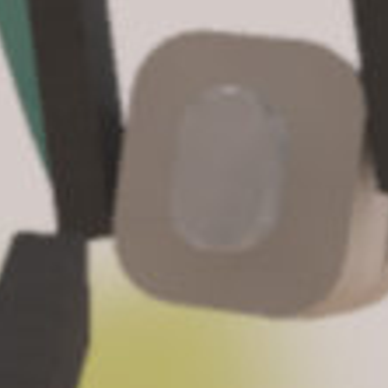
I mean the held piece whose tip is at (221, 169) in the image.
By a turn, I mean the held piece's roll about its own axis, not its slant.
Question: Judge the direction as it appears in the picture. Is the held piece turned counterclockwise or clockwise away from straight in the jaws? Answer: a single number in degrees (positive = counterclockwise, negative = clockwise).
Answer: -15
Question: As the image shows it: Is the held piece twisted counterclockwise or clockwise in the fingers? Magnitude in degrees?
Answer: 15° clockwise
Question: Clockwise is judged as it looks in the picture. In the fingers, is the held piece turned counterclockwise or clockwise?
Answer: clockwise
